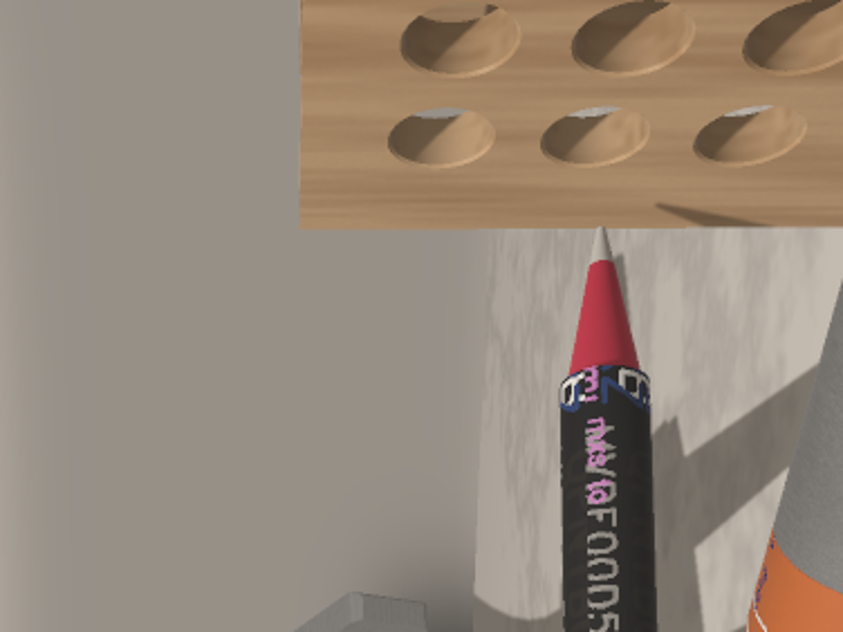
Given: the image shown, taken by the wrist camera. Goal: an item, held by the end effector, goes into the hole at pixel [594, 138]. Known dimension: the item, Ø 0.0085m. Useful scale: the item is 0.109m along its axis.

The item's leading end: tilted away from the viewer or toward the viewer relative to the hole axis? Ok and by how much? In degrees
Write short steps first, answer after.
If it were straight, the item would be seen about 62° from end-on
It's seen about 57° from end-on
Its tail end leans 62 - 57 = 5° toward the viewer, so its leading end points away from the viewer
So: Away, 5°
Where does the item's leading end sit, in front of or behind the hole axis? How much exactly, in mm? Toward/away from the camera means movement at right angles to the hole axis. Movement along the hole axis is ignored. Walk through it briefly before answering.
Leading end at (601, 228), hole at (594, 138)
Gap along the axis ≈ 4.6 mm
Pushed straight in, it lands at (599, 185)
Its miss has a component of 47.4 px away from the viewer
Scale that way ≈ 5.49 px/mm
Offset = 47.4 / 5.49 = 8.6 mm
So: Behind, 8.6 mm
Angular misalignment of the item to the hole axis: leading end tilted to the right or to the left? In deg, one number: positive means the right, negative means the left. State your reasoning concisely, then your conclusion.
Leading end at (601, 228)
30 mm back along its center line: (607, 509)
If it were straight, that would be at (610, 518)
The difference has a component of 3.1 px to the left
At about 10.77 px/mm, that's 3.1 / 10.77 = 0.3 mm
Its tail end leans asin(0.3 / 30) = 1° that way, so its leading end points to the right
So: 1
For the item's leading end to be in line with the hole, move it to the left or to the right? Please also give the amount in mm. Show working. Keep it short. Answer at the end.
Leading end at (601, 228), hole at (594, 138)
Gap along the axis ≈ 4.6 mm
Pushed straight in, it lands at (599, 185)
Its miss has a component of 3.1 px to the right
Scale that way ≈ 10.63 px/mm
Offset = 3.1 / 10.63 = 0.3 mm
So: Left, 0.3 mm
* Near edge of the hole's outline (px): (593, 109)
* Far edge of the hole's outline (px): (595, 165)
